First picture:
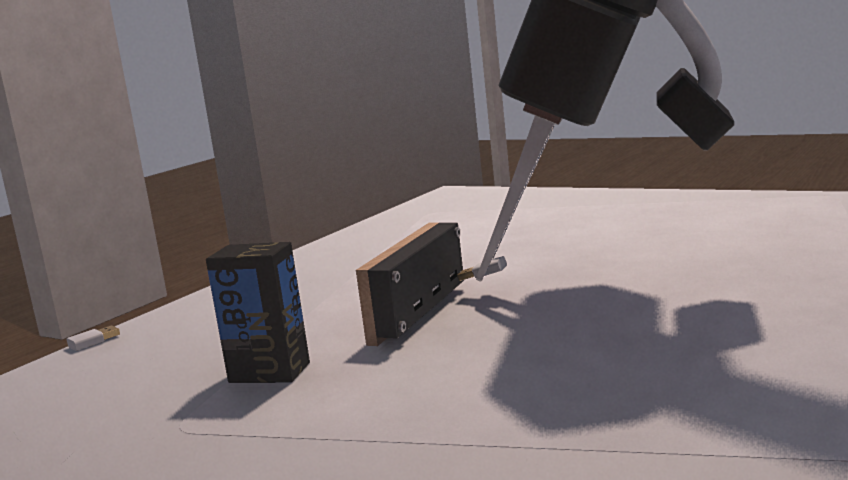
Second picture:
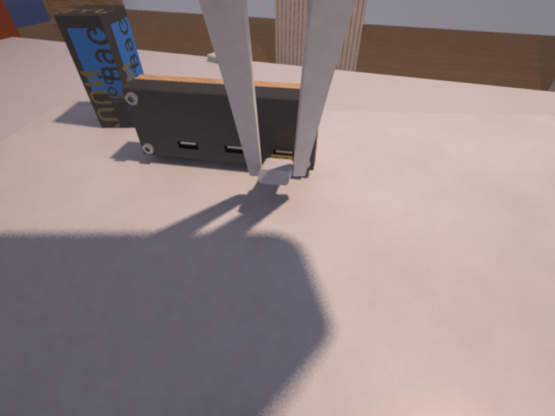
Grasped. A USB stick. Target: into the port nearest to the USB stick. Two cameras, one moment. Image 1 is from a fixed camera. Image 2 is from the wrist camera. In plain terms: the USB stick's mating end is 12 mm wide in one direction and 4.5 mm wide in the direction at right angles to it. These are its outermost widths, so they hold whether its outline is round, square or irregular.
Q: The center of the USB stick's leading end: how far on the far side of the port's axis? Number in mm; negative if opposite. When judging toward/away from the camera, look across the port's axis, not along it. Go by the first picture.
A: 0

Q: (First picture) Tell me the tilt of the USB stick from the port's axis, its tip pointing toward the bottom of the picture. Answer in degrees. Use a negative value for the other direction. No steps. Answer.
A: 16

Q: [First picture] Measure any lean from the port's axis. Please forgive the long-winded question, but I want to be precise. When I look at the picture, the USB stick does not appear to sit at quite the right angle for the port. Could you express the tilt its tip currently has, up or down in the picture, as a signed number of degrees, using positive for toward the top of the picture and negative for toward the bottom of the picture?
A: -16°

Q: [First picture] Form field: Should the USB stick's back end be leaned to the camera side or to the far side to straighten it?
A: The back end should be leaned 4° to the far side.

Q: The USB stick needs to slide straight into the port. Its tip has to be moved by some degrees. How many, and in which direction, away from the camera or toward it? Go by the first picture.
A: 4 degrees, toward the camera.

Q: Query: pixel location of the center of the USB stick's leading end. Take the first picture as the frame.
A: x=461, y=275

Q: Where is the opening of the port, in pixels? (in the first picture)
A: x=453, y=275

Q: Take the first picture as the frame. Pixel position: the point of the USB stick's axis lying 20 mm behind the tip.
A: x=487, y=267

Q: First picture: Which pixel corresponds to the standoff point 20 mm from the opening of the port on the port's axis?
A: x=481, y=275

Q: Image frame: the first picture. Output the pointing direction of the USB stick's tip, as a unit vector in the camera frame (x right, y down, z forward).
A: [-0.85, 0.27, 0.45]

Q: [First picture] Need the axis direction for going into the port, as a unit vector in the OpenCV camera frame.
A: [-0.91, 0.00, 0.42]

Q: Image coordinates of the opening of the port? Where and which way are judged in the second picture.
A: x=283, y=154

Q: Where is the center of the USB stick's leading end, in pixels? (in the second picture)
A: x=282, y=158

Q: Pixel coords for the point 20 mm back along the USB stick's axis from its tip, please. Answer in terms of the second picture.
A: x=277, y=169

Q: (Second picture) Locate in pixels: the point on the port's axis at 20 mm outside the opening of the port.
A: x=277, y=173

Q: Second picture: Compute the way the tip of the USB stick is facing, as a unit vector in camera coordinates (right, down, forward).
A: [0.14, -0.42, 0.89]

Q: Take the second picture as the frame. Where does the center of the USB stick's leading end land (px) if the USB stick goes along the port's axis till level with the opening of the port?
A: x=283, y=153

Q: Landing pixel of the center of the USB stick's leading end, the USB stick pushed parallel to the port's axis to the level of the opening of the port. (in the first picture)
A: x=453, y=275

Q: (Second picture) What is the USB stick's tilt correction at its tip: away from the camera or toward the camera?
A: The tip needs 16° toward the camera.

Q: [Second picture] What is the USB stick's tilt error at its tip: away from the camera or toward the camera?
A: The tip is off by 16° away from the camera.
